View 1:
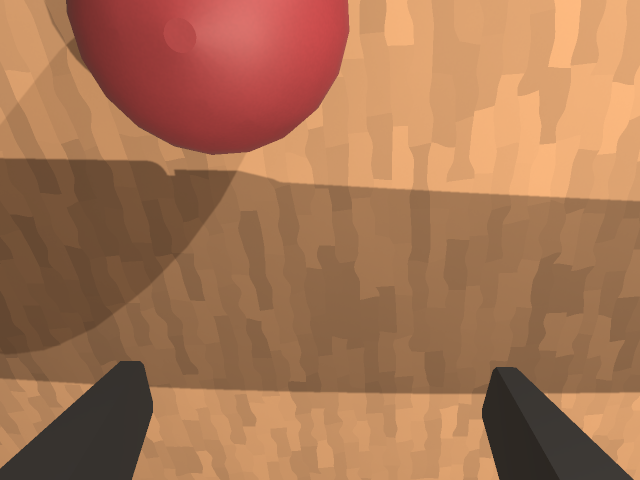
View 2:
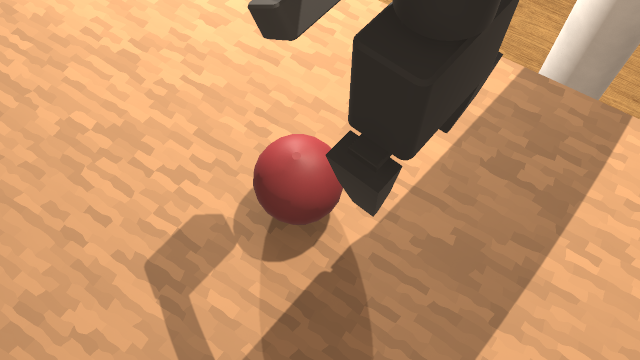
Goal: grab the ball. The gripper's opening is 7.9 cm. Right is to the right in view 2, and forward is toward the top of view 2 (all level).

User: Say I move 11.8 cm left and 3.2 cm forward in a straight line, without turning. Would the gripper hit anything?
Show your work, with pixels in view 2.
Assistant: Path of the gripper's tip: (403, 165) to (232, 126)
Height above the table: 9.9 cm to 9.9 cm
Nothing is in the way.
Answer: No
